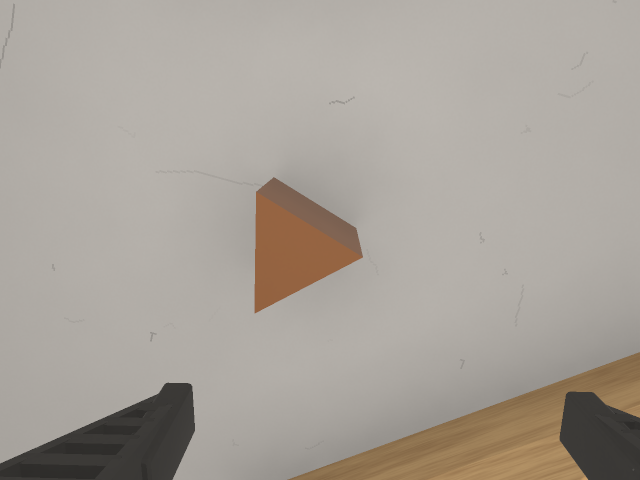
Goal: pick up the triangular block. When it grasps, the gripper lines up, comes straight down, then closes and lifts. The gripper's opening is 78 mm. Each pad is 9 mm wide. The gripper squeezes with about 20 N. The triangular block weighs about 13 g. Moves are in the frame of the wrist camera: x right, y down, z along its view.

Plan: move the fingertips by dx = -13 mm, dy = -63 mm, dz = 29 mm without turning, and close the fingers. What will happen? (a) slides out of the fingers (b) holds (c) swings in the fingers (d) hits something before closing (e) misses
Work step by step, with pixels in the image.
Open fingertips: (174, 143) and (457, 146)
Their height above the table: 15 mm
Way in: clear.
Between the pads: nothing. They close 6 mm to the side of it.
Answer: e

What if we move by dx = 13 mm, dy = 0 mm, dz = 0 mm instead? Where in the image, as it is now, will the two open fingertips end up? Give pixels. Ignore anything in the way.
(254, 407) and (623, 415)

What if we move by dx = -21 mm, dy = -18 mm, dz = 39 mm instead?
(160, 299) and (422, 304)

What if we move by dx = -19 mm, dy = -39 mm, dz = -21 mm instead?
(48, 221) and (514, 227)
